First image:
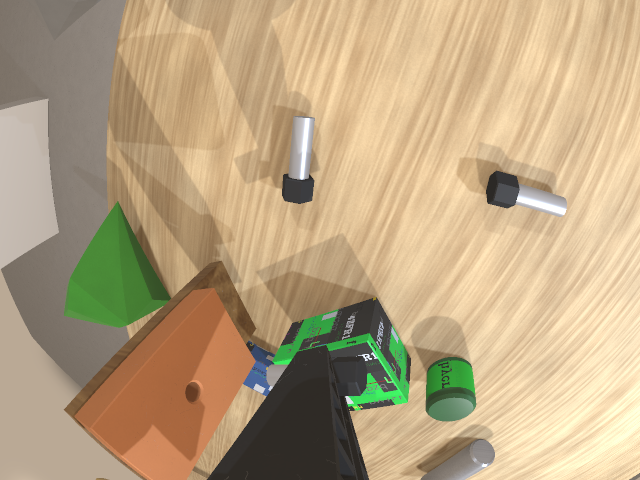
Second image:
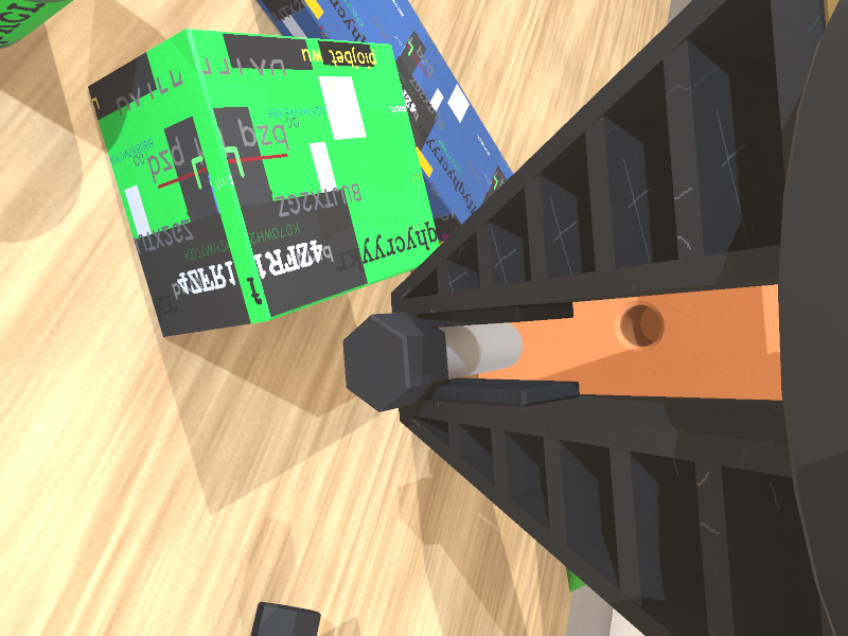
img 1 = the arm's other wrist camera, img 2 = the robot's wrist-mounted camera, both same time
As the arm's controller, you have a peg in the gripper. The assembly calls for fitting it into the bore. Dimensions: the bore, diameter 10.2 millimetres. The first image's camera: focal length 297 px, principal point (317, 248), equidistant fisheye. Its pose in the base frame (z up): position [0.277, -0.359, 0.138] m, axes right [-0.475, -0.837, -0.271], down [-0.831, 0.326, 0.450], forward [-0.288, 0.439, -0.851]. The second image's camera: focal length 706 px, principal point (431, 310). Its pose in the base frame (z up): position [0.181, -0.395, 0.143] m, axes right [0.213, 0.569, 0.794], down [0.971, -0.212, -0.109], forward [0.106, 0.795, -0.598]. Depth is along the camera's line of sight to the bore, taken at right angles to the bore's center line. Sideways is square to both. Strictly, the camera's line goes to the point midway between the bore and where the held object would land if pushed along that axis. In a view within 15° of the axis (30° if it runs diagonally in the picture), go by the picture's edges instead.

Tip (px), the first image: (272, 375)
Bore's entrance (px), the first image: (194, 392)
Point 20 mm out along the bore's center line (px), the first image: (225, 397)
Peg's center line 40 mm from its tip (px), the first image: (362, 375)
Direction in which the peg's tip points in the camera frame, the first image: [-0.91, 0.17, 0.38]
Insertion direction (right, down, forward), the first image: [-0.91, 0.17, 0.38]
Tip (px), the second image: (501, 344)
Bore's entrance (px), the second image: (638, 326)
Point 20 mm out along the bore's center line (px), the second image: (604, 330)
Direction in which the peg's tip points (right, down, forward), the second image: [0.60, -0.04, 0.80]
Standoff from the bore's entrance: 39 mm
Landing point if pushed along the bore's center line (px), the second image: (582, 334)
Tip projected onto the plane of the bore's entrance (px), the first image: (208, 370)

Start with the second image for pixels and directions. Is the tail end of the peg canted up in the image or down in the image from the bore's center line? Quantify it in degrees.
Down, 1 degree

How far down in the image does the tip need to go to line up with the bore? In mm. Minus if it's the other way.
0

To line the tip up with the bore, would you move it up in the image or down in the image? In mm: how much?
0 mm

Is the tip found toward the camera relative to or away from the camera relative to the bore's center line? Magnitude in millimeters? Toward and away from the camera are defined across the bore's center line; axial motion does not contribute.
Away, 15 mm

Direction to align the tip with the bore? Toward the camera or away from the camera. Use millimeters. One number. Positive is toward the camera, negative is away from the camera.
15

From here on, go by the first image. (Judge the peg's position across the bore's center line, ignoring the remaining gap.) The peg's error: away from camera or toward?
Away from the camera.

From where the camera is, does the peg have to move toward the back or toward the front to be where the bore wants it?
front

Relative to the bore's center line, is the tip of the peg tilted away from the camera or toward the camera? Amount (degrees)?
Away, 1 degree
